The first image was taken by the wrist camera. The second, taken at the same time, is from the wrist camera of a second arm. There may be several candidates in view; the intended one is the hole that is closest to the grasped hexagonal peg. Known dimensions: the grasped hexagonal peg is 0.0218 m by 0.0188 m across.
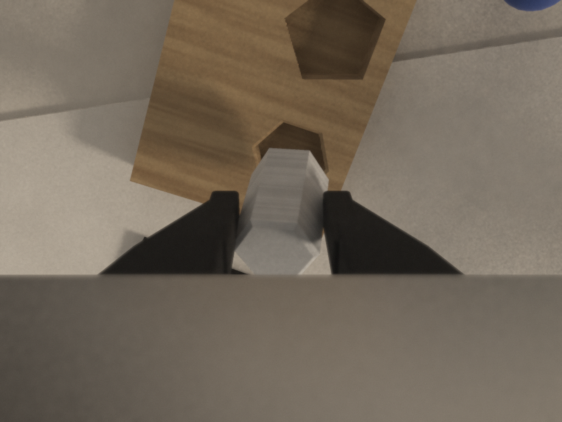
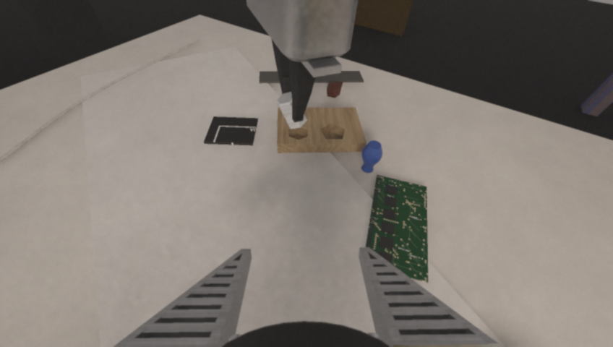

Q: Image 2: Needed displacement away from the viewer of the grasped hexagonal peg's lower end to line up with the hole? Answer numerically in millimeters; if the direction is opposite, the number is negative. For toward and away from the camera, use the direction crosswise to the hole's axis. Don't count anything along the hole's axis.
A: 0

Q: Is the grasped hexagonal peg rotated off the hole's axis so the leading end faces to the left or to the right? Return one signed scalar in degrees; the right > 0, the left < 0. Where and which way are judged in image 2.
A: 21

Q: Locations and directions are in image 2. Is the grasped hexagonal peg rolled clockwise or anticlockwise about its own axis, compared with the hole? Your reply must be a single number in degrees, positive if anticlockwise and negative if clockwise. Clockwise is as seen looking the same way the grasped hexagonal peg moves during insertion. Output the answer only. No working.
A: 19

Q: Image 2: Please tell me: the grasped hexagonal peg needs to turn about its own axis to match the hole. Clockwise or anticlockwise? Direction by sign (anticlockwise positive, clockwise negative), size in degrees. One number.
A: -19
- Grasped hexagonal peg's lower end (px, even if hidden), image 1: [290, 174]
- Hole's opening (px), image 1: [290, 159]
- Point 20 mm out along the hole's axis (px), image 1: [291, 180]
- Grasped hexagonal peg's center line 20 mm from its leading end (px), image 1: [280, 222]
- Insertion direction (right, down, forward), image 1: [0.00, -0.37, 0.93]
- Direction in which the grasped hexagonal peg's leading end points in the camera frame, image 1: [0.14, -0.66, 0.74]
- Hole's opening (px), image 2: [298, 132]
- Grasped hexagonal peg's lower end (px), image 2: [297, 122]
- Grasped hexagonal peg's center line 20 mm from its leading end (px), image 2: [290, 107]
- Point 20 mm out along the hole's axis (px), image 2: [298, 116]
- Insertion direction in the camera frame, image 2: [-0.04, 0.66, 0.75]
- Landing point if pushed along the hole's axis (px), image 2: [297, 132]
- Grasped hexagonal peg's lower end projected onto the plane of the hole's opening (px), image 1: [289, 161]

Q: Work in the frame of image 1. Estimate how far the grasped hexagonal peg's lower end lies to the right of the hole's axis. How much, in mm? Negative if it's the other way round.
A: 0
